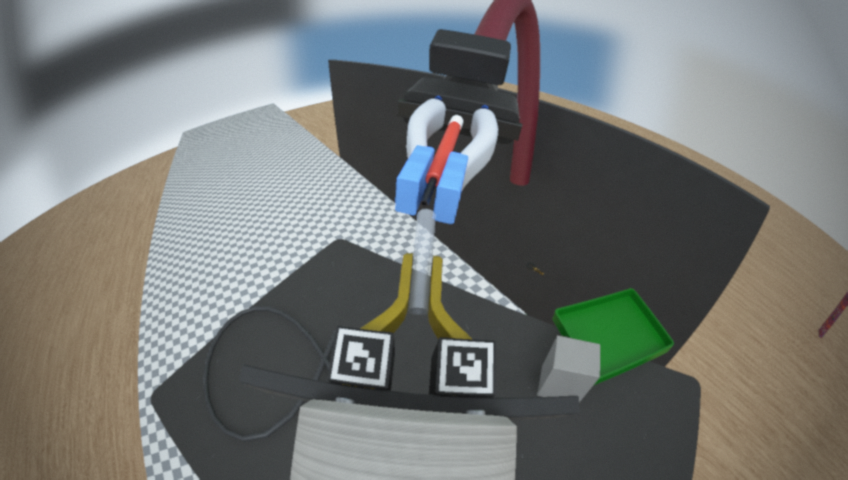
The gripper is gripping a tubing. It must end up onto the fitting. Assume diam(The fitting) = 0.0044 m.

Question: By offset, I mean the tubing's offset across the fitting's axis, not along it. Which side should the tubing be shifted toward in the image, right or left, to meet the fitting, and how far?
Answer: Left, 3 mm
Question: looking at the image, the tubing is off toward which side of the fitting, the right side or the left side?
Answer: the right side
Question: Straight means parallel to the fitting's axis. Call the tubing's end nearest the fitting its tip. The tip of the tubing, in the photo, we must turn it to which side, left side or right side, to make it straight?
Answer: right
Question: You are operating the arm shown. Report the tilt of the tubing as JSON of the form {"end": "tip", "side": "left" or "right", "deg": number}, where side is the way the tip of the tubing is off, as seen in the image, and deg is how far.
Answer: {"end": "tip", "side": "left", "deg": 12}
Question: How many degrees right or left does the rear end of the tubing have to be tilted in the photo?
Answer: 12° left.
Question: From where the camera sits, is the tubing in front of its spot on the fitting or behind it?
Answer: in front
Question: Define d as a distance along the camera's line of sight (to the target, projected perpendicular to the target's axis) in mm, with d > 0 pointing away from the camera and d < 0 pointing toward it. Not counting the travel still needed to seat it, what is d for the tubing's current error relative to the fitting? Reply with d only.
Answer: -2
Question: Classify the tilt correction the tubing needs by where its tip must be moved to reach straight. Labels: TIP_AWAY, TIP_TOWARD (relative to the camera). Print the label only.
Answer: TIP_AWAY
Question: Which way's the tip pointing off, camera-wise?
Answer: Toward the camera.
